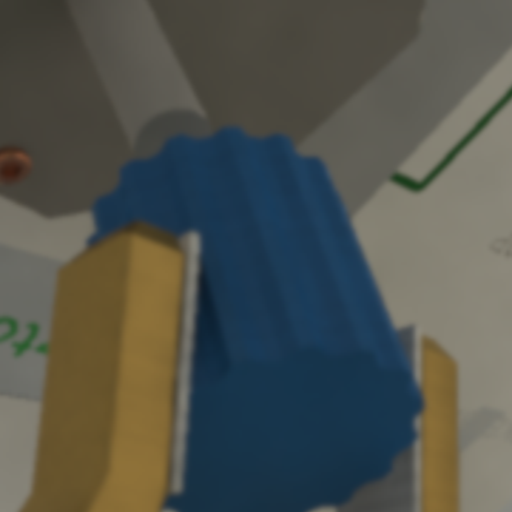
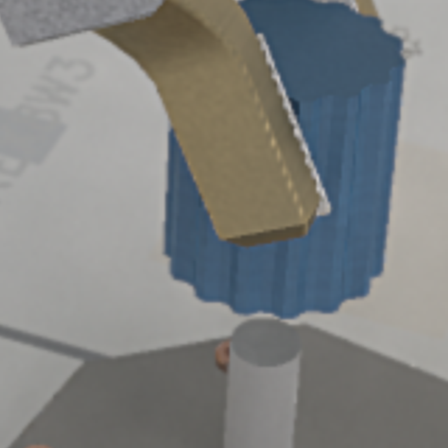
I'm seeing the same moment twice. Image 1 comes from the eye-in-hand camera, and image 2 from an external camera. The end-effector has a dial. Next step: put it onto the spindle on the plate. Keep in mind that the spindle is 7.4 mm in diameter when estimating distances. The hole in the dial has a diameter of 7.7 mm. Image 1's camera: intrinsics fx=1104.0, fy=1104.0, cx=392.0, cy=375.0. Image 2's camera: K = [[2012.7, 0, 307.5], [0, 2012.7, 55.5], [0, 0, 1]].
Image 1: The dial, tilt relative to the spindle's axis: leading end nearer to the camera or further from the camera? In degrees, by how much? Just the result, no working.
5 degrees further

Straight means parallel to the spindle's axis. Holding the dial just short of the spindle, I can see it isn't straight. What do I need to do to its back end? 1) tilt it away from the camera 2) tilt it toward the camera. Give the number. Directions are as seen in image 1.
1

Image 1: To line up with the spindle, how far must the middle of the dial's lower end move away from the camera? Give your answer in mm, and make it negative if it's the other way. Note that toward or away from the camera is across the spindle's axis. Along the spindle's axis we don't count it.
0

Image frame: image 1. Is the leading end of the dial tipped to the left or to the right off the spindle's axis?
right

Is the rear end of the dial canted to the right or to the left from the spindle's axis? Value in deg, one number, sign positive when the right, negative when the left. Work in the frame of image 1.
-6

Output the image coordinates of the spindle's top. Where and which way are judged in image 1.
[173, 141]

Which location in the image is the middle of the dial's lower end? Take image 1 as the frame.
[217, 230]

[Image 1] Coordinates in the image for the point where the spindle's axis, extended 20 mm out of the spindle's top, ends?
[249, 298]

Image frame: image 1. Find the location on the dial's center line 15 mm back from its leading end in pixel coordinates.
[256, 359]

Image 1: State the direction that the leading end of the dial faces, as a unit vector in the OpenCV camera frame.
[-0.30, -0.75, 0.58]

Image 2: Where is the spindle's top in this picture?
[266, 341]

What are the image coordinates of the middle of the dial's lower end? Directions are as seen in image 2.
[273, 255]

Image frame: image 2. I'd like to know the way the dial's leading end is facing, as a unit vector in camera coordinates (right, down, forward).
[-0.07, 0.88, 0.46]

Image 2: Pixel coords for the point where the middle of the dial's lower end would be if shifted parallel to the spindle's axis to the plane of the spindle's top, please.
[267, 341]

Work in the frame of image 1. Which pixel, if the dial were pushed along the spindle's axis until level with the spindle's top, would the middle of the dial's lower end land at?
[173, 140]
